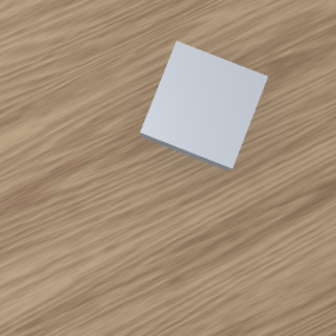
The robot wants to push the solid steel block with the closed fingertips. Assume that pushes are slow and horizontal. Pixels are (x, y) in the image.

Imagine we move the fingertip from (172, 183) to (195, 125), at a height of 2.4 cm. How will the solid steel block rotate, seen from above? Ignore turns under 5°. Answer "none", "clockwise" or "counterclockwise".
none
